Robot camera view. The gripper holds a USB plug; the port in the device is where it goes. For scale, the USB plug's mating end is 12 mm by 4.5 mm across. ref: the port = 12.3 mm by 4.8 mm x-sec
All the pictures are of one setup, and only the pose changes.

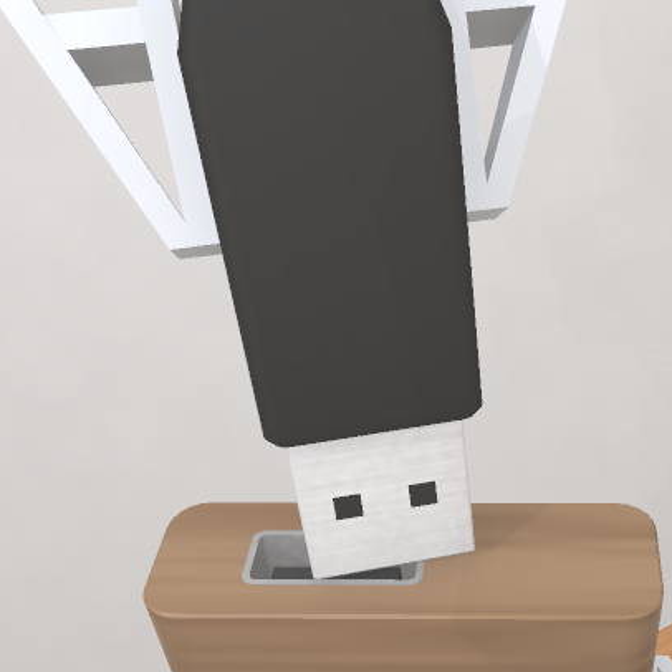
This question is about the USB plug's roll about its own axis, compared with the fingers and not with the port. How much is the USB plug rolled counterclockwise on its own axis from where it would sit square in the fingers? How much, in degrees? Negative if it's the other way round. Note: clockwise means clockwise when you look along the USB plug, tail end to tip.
0
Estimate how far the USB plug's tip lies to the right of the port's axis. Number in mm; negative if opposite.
+4
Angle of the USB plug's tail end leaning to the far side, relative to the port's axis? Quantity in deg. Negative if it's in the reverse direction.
+10
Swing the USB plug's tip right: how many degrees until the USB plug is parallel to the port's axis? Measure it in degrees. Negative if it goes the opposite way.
-1
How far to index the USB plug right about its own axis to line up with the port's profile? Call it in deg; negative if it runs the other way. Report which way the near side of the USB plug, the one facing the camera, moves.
-15
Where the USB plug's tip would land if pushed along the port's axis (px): (392, 556)

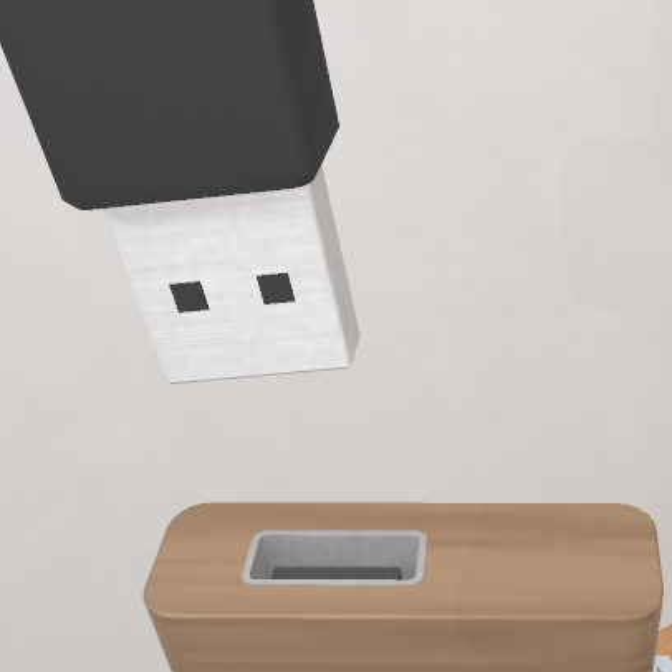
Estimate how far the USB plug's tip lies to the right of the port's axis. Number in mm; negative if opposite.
-2
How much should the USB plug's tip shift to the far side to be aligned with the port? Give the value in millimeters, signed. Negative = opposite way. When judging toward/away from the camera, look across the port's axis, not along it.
-2
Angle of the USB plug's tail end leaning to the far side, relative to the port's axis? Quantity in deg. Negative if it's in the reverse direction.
+6
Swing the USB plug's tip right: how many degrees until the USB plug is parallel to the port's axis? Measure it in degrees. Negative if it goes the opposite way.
-4
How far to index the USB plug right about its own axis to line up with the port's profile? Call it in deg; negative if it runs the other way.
0
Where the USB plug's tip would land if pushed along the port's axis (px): (305, 546)

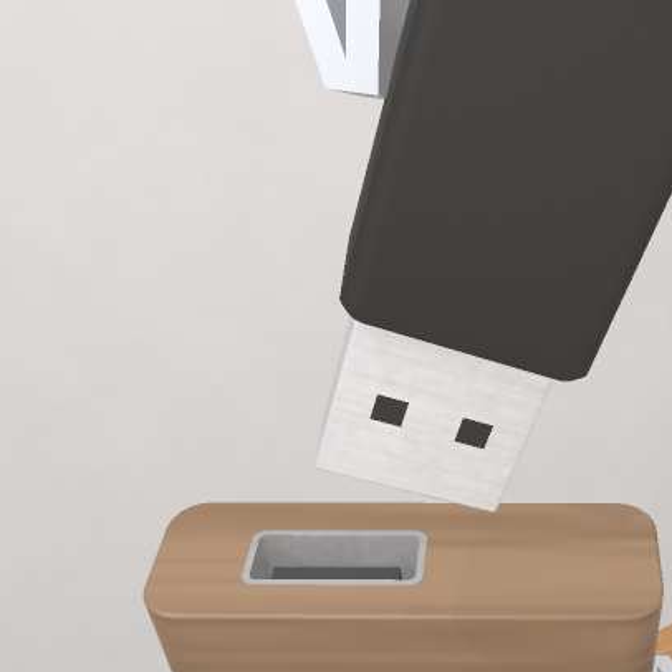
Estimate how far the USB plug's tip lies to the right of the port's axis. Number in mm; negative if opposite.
+6
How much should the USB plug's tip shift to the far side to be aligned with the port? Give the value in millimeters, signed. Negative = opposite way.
+5
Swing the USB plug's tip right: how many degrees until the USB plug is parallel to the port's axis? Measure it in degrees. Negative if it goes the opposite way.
+20
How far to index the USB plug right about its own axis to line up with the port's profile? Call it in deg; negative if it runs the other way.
-3
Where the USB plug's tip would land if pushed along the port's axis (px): (419, 588)

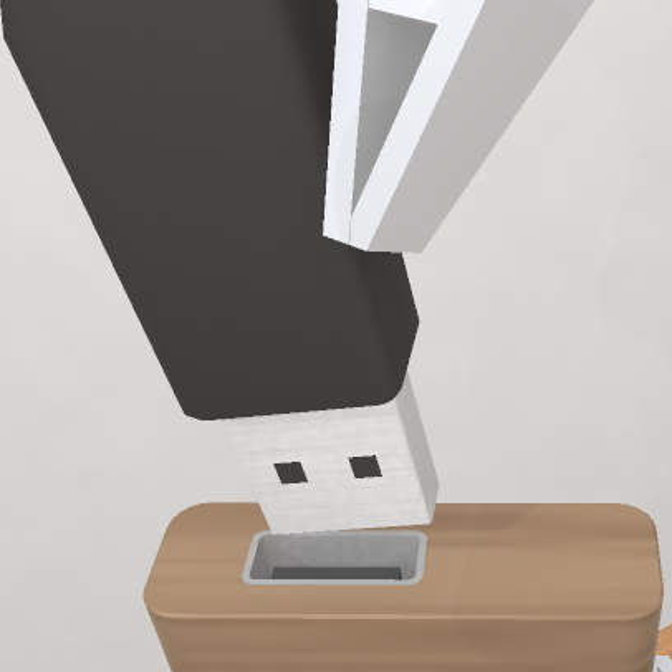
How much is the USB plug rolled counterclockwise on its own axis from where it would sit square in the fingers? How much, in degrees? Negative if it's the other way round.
+32
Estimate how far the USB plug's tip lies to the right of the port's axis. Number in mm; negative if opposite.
+2
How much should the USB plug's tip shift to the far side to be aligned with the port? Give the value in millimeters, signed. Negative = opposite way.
0
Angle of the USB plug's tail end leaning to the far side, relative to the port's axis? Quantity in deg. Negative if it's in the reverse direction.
+2
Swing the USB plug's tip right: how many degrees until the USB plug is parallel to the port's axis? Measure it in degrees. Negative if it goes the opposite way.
-9
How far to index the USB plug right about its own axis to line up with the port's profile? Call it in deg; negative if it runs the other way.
+4
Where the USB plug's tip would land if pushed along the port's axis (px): (363, 550)
